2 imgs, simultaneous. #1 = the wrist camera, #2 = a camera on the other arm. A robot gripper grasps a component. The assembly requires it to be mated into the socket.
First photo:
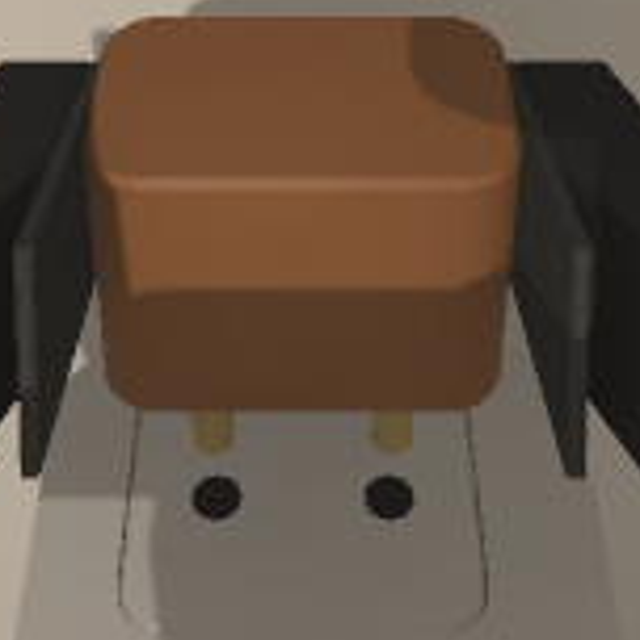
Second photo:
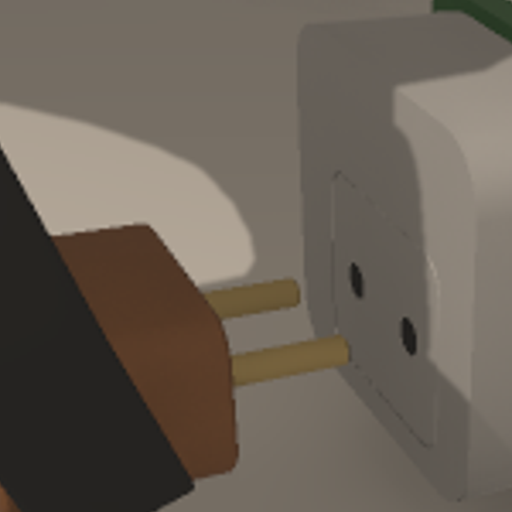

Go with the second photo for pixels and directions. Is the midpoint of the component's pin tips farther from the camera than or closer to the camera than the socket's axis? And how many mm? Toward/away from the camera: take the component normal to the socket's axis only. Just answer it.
0.0 mm
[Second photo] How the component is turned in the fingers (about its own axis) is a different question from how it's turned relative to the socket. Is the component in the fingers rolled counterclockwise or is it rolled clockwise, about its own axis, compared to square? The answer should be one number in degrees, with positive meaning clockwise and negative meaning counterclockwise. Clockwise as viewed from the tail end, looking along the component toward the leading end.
0
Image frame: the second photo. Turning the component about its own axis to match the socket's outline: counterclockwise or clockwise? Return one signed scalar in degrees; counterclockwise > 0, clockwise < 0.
0
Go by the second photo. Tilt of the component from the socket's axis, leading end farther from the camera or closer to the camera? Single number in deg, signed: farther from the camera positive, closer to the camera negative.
0
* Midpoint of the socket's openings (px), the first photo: (302, 497)
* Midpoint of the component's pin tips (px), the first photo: (302, 440)
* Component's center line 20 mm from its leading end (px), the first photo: (302, 310)
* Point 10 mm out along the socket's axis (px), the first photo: (302, 438)
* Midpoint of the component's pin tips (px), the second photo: (320, 319)
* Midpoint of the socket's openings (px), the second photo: (382, 308)
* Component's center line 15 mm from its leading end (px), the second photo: (218, 338)
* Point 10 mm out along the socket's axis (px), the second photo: (317, 320)
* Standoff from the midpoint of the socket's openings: 9.6 mm
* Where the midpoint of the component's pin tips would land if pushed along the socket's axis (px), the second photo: (382, 308)
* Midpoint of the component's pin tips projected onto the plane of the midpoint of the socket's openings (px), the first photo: (302, 497)
